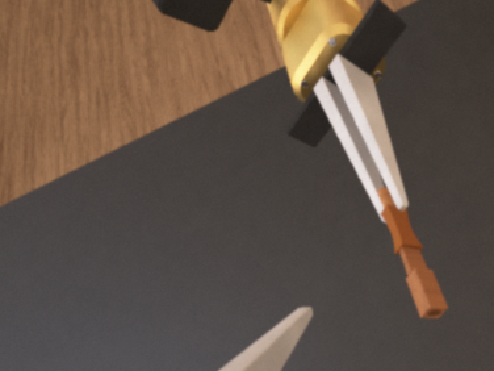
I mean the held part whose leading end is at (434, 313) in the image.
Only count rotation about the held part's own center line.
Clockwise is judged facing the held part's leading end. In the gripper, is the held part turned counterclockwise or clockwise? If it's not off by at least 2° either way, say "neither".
counterclockwise
